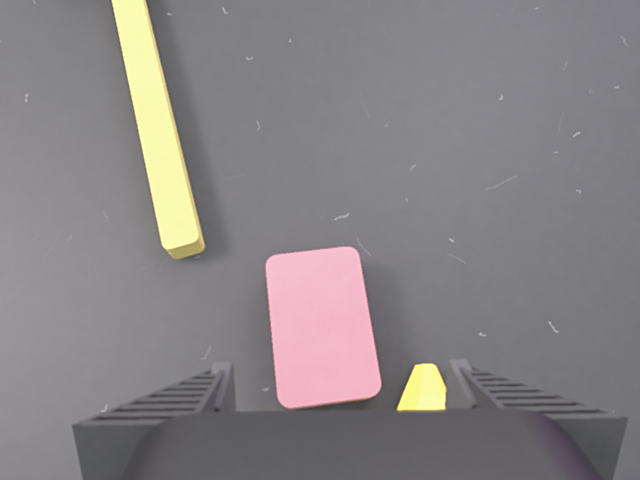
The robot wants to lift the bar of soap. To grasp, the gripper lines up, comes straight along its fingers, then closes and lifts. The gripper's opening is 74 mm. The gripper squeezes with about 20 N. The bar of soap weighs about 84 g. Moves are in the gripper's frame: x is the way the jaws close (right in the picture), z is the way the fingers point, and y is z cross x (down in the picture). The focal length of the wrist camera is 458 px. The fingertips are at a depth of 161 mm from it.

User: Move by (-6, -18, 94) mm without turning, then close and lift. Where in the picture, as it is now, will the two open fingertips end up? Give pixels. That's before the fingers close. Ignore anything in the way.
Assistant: (249, 248) and (388, 247)

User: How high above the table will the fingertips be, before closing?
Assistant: 41 mm

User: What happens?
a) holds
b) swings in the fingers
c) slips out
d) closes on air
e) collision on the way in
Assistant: d

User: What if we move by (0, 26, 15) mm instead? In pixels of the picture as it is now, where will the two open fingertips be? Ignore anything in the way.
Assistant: (244, 419) and (429, 416)

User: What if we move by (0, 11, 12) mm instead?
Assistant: (241, 390) and (434, 388)

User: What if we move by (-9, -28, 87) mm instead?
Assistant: (240, 235) and (385, 234)

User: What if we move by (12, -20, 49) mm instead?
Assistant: (276, 278) and (444, 276)
